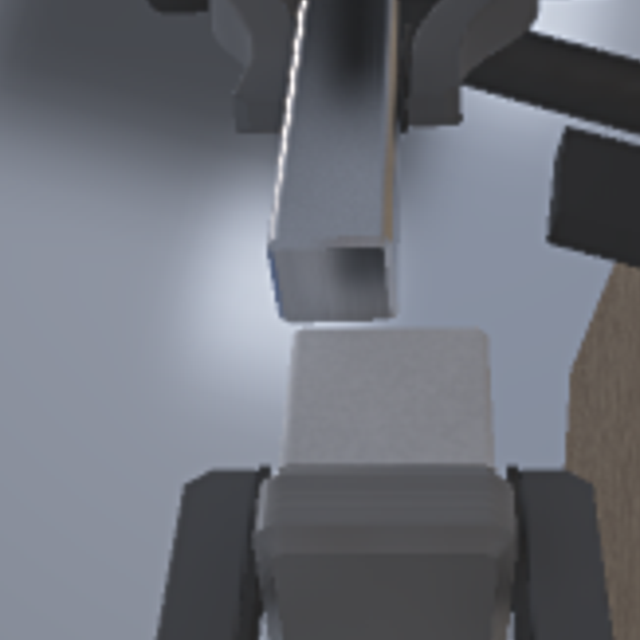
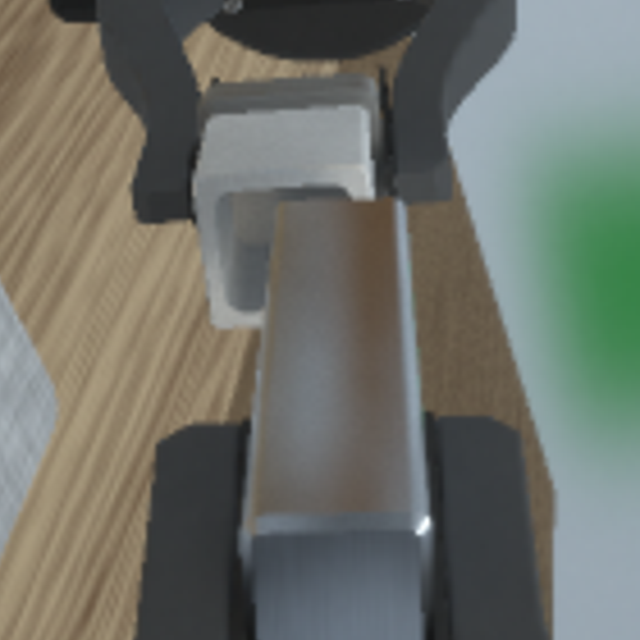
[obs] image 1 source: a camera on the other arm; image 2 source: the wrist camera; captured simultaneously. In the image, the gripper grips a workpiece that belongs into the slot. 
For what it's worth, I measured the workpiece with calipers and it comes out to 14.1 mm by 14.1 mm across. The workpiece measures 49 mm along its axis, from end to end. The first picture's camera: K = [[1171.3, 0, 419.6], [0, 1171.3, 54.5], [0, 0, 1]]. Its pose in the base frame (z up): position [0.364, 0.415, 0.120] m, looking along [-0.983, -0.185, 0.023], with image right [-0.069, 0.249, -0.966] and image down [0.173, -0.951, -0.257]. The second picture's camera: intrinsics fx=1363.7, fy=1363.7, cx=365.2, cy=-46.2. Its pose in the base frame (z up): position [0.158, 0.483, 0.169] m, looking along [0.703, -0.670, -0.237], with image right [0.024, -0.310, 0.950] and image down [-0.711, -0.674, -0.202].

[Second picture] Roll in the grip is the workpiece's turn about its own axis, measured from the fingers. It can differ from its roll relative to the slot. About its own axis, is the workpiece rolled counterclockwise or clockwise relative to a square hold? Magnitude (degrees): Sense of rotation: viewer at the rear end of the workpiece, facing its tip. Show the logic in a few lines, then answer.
Across its tip, its midline runs from (284, 254) to (398, 251)
Square in the fingers, that would run from (284, 254) to (398, 251)
So it's rolled about 0°
=> 0°
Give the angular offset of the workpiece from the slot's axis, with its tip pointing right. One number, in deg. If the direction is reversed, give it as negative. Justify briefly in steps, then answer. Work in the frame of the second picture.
Tip at (341, 253)
30 mm back along its center line: (339, 432)
If it were straight, that would be at (339, 432)
The difference has a component of 0.0 px left
At about 11.47 px/mm, that's 0.0 / 11.47 = 0.0 mm
Its rear end leans asin(0.0 / 30) = 0° that way
=> 0
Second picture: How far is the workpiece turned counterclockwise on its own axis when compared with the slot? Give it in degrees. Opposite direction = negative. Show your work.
Across its tip, its midline runs from (284, 254) to (398, 251)
Matched to the slot, that would run from (284, 257) to (398, 249)
So it's rolled about 3° clockwise
=> -3
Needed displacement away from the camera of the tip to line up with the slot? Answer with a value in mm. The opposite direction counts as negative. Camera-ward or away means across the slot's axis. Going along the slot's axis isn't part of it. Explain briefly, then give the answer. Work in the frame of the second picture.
The second picture: tip at (341, 253), slot at (287, 249)
The first picture: tip at (333, 286), slot at (391, 387)
Let g be the gap along the axis, d the offset away from the second picture's camera, and s the offset to the right in the second picture
s ≈ 6.0 mm
In the second picture it looks 0.0 mm out along the axis: 0.51 g + 0.86 d - 0.03 s = 0.0
In the first picture it looks 10.9 mm out along the axis: 0.8 g - 0.6 d - 0.1 s = 10.9
Solving: g = 10.1 mm, d = -5.8 mm
=> 5.8
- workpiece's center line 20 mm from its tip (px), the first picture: (342, 166)
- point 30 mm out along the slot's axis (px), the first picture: (396, 195)
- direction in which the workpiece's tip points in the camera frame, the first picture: [0.00, 0.60, -0.80]
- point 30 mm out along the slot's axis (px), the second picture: (274, 412)
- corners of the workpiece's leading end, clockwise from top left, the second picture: (282, 204), (397, 200), (399, 301), (287, 304)
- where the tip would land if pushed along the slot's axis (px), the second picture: (342, 207)
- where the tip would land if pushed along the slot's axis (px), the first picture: (327, 358)
